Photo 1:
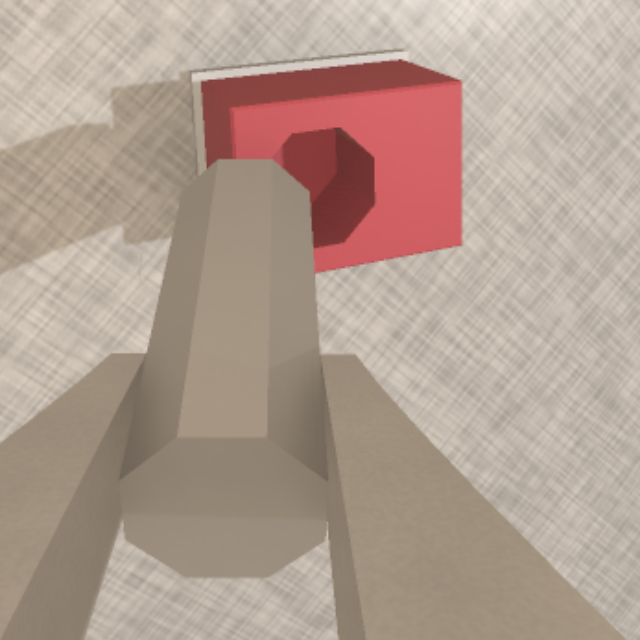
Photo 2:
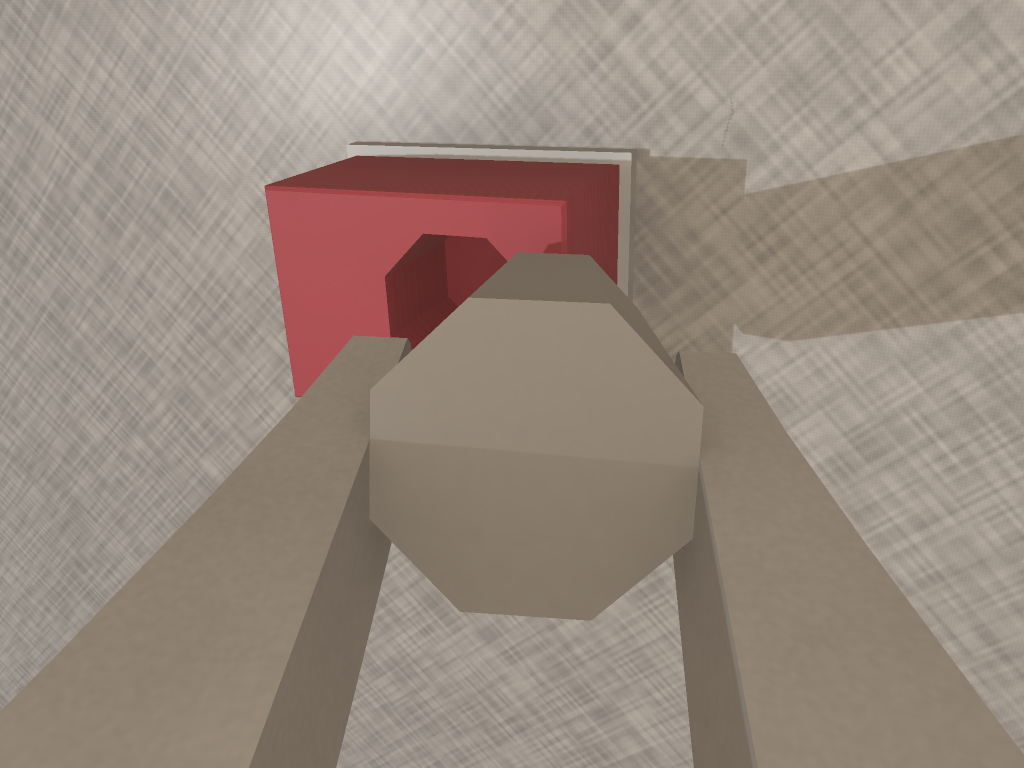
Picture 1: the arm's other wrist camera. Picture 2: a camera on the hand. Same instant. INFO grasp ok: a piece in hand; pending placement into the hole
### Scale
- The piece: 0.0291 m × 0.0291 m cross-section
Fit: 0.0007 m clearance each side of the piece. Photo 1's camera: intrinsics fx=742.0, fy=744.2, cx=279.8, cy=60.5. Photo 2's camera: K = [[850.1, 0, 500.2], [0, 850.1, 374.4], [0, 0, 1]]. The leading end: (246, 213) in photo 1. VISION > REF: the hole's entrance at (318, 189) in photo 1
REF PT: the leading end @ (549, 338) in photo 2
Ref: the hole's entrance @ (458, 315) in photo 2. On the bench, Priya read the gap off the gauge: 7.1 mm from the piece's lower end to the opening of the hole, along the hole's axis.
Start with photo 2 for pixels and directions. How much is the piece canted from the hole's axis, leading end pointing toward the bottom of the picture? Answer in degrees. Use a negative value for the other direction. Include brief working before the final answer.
Leading end at (549, 338)
50 mm back along its center line: (540, 406)
If it were straight, that would be at (415, 482)
The difference has a component of 85.2 px toward the top of the picture
At about 7.4 px/mm, that's 85.2 / 7.4 = 11.5 mm
Its tail end leans asin(11.5 / 50) = 13° that way, so its leading end points toward the bottom of the picture
Final answer: 13
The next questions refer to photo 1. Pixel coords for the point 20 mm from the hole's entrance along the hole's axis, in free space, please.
(349, 218)
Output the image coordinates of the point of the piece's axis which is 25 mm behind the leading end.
(240, 286)
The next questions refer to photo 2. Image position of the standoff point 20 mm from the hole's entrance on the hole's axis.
(409, 354)
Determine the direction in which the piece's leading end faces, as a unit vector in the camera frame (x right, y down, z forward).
[0.08, -0.19, 0.98]
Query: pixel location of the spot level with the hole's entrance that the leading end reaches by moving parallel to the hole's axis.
(562, 324)
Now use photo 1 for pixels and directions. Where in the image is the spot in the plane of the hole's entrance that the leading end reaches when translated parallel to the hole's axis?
(238, 203)
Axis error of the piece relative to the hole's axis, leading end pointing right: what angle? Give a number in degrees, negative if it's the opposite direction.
17
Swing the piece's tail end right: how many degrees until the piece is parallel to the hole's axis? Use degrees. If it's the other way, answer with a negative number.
17
